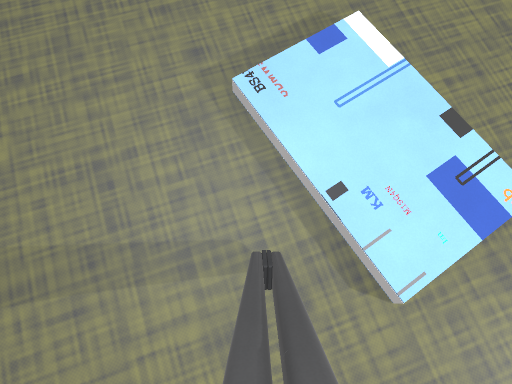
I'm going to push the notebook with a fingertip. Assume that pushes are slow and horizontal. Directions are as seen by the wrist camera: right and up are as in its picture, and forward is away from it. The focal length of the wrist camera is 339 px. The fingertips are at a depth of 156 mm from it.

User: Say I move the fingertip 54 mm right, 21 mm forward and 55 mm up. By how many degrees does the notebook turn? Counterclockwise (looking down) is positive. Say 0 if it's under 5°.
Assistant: 0

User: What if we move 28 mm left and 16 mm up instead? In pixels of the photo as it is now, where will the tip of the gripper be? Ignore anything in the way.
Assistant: (205, 225)

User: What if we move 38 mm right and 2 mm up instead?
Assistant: (349, 257)

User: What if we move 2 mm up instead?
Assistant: (265, 255)
